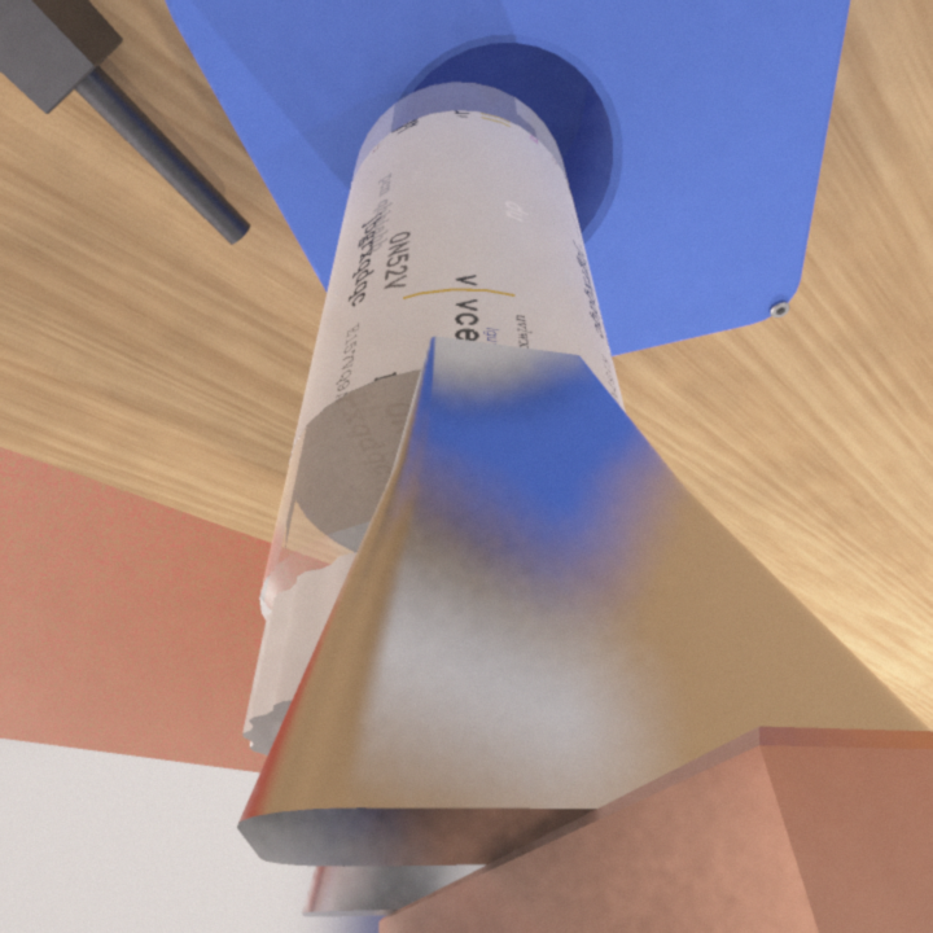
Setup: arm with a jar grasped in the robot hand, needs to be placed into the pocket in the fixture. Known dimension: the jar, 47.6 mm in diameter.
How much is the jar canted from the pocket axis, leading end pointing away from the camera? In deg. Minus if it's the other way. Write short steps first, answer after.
If it were straight, the jar would be seen about 27° from end-on
It's seen about 27° from end-on
Its back end leans 27 - 27 = 0°
Answer: 0
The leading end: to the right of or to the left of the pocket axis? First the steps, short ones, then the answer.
Leading end at (459, 196), pocket at (501, 178)
Gap along the axis ≈ 8.2 mm
Pushed straight in, it lands at (459, 180)
Its miss has a component of 41.7 px to the left
Scale that way ≈ 4.23 px/mm
Offset = 41.7 / 4.23 = 9.9 mm
Answer: left
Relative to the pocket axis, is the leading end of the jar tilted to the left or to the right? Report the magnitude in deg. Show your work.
Leading end at (459, 196)
30 mm back along its center line: (460, 273)
If it were straight, that would be at (461, 272)
The difference has a component of 1.2 px to the left
At about 5.09 px/mm, that's 1.2 / 5.09 = 0.2 mm
Its back end leans asin(0.2 / 30) = 0° that way
Answer: 0°
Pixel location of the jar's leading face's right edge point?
(555, 187)
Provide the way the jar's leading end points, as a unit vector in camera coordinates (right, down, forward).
[-0.01, -0.79, 0.62]
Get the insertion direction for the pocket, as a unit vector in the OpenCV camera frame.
[-0.02, -0.78, 0.63]
